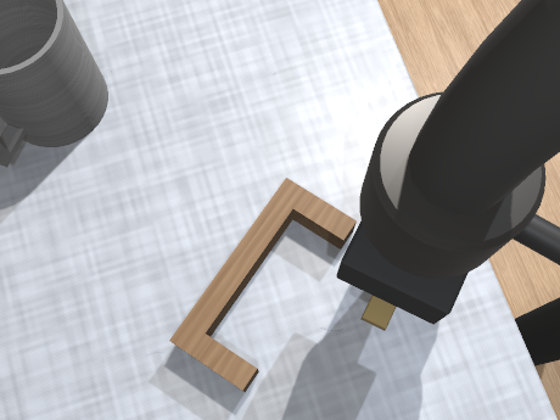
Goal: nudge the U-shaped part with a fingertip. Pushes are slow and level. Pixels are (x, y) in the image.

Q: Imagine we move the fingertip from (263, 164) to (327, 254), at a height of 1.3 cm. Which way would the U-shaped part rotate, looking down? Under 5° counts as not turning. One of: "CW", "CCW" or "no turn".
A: CW
